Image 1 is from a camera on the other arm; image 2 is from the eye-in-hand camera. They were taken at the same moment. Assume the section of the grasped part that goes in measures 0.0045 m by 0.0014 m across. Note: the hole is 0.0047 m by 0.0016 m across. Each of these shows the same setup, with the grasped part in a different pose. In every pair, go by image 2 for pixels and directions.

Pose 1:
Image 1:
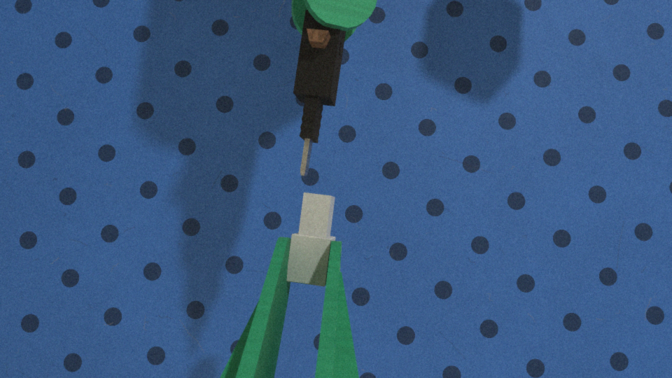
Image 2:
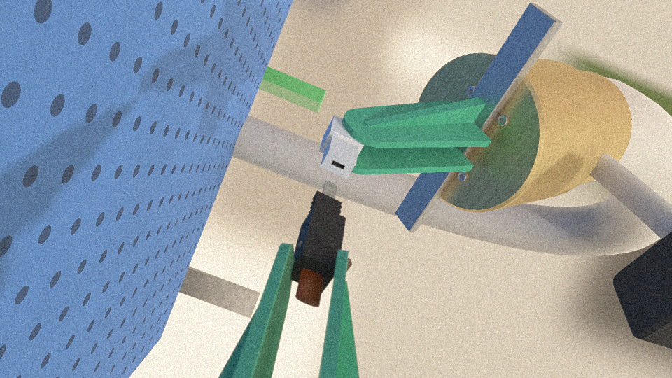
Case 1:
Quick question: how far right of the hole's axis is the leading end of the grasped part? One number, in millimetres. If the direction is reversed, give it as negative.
-1
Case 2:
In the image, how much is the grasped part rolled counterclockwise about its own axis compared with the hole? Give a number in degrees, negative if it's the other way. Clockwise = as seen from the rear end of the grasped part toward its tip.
-1.6
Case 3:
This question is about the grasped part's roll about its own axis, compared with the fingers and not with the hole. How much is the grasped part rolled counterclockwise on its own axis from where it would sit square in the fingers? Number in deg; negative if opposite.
-23.4
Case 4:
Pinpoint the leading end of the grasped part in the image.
(330, 183)
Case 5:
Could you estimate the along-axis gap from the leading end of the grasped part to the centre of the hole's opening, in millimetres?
5 mm

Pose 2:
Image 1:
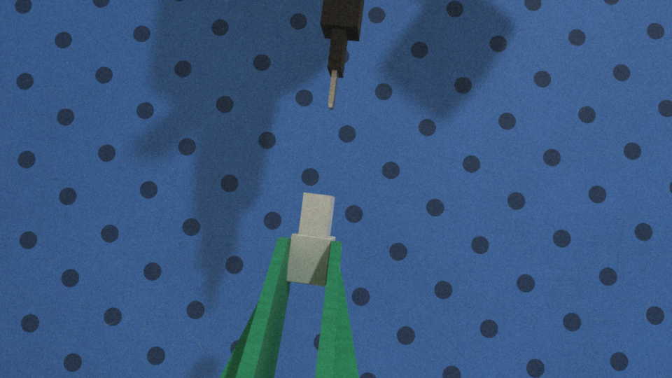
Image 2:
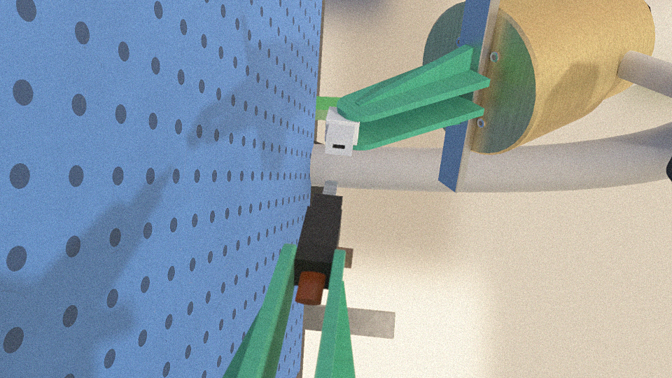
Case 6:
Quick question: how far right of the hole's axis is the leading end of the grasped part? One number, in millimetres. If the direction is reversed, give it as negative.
0
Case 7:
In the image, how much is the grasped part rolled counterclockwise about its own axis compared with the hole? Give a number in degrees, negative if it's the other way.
0.0
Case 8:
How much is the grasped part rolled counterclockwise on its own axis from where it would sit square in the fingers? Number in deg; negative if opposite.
0.0
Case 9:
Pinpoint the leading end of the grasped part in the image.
(331, 181)
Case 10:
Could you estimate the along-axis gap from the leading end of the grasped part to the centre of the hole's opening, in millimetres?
25 mm

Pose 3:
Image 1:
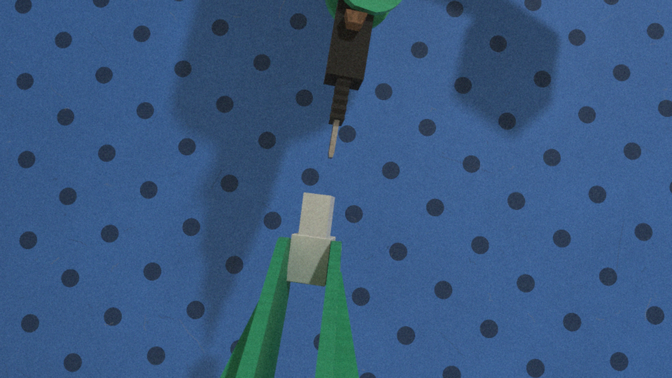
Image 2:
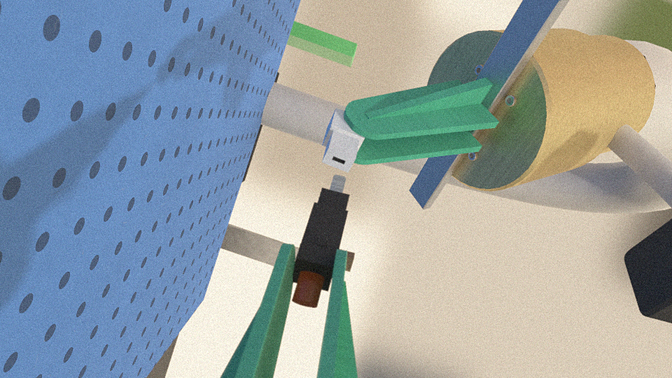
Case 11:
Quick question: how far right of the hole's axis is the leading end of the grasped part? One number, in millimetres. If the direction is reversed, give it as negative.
2
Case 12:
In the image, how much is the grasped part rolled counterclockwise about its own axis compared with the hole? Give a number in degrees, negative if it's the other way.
10.8
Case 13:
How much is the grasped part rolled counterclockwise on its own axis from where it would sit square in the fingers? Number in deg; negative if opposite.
-7.3
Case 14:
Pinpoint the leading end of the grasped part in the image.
(340, 176)
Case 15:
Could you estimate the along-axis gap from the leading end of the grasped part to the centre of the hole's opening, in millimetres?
10 mm
